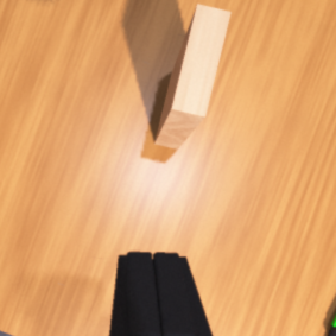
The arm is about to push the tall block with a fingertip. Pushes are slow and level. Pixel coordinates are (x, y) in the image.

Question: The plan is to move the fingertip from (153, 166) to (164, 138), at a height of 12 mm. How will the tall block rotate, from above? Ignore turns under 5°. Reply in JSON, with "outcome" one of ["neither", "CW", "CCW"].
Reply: {"outcome": "neither"}
